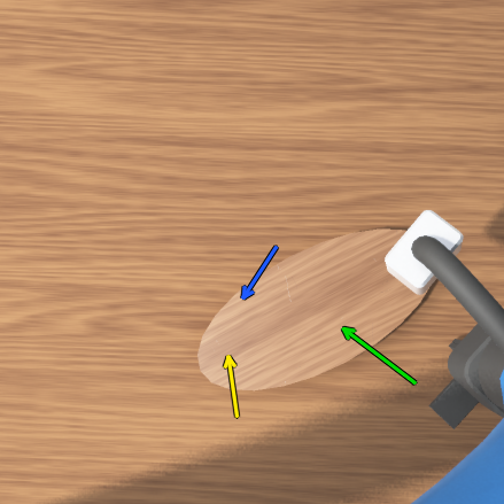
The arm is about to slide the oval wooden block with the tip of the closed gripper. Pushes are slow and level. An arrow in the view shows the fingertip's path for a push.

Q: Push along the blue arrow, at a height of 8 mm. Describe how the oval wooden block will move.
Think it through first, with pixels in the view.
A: The push goes from [276, 247] to [243, 297].
In the view, it goes mostly down.
The center of mass is at [317, 309].
The push's line passes left of the center of mass.
Pushing down, left of the center of mass, turns it counterclockwise.
Answer: It slides, and turns counterclockwise by about 10° (seen from above).
